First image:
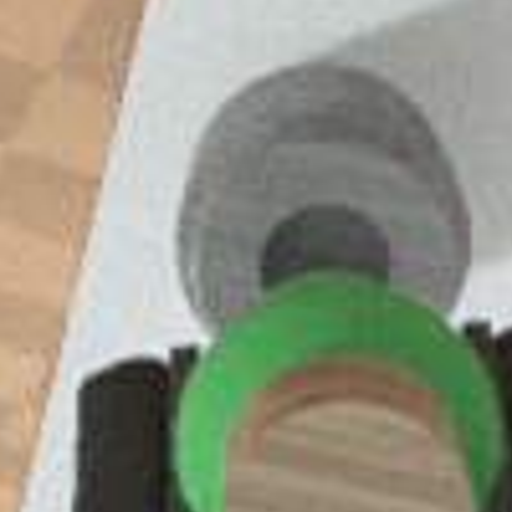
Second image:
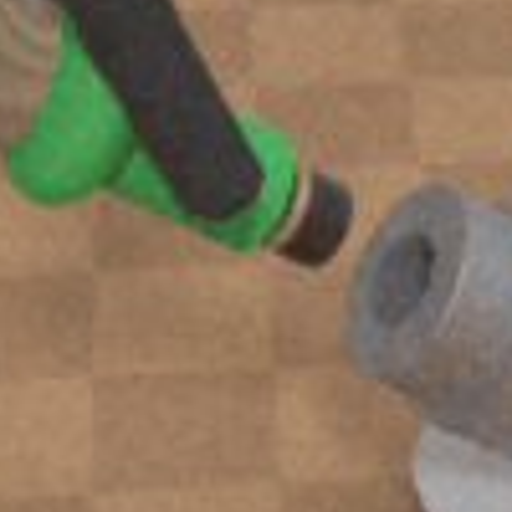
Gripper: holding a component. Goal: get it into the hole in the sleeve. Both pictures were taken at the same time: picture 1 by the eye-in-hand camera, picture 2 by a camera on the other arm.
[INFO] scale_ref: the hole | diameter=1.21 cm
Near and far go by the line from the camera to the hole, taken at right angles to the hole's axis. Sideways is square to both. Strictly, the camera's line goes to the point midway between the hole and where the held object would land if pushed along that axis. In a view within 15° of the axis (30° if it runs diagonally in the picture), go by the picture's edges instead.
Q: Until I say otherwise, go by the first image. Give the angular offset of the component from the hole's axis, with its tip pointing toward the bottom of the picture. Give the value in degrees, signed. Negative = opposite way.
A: 0

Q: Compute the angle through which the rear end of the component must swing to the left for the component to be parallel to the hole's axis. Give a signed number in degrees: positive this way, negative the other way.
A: 0

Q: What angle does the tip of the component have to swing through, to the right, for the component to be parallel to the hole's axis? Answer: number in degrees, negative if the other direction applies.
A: 0

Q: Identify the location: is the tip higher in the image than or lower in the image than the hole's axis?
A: lower

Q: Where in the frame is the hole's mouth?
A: [326, 269]

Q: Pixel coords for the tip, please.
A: [325, 321]

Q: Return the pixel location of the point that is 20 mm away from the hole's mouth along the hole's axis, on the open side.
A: [332, 328]

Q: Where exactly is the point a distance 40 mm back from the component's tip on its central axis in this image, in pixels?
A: [342, 483]

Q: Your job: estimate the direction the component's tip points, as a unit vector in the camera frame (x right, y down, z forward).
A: [-0.02, -0.13, 0.99]

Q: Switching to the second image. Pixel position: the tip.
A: [326, 226]

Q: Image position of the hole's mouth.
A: [402, 280]

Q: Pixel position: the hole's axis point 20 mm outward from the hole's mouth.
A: [258, 209]

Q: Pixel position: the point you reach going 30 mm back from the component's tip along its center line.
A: [88, 107]

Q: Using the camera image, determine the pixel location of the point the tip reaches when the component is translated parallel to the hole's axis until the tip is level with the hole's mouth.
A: [410, 268]

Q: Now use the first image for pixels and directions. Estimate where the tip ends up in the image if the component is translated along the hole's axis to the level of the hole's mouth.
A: [322, 287]
